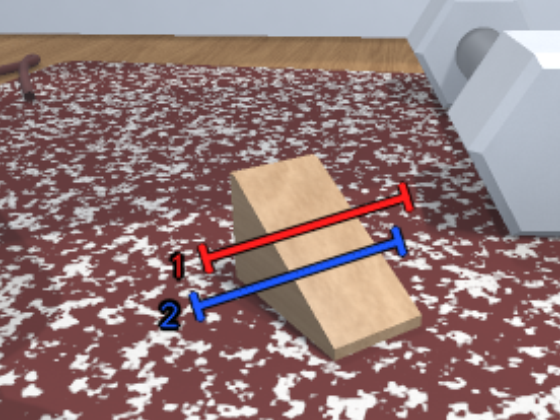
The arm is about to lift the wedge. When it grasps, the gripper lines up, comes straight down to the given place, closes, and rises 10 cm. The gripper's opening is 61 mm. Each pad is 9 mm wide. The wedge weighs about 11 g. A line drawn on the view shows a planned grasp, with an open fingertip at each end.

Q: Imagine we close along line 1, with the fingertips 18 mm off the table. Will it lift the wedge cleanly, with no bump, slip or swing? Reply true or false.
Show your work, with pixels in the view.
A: Open fingertips: [205, 258] and [405, 197]
Way in: clear.
The fingers overlap it by 6 mm from their tips.
Width at the pads: 24 mm
Once gripped, the pads press on it head-on.
Weight: about 11 g
Center of mass: [308, 253], 1 mm horizontally from the middle of where it's gripped
The pads can hold that.
Answer: true
